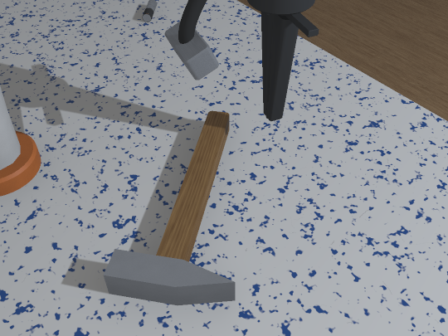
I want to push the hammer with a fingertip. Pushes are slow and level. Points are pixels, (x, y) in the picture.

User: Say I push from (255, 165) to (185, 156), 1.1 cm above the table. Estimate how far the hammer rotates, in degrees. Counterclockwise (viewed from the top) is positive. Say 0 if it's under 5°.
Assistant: 16

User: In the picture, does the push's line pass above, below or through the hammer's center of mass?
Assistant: Above it

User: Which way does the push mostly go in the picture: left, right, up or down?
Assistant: left
